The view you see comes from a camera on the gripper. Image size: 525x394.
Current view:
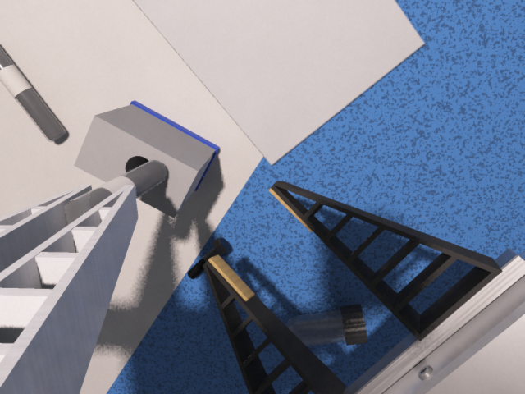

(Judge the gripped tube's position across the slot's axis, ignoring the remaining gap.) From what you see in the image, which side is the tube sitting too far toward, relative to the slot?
The right
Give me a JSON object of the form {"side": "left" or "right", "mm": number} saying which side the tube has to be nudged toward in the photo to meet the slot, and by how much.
{"side": "left", "mm": 8}
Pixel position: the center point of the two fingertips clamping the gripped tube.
[110, 201]
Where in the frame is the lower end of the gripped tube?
[156, 171]
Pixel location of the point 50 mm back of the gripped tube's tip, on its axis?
[84, 212]
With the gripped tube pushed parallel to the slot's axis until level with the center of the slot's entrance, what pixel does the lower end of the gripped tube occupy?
[157, 170]
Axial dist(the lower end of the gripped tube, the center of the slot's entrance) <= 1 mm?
yes
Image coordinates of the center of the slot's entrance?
[139, 170]
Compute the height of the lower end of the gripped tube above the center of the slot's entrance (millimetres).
1 mm
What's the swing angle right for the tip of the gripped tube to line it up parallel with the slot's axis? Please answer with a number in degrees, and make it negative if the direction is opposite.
-9
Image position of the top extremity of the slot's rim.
[138, 155]
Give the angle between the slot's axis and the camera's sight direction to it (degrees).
25 degrees
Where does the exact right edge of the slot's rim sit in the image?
[153, 170]
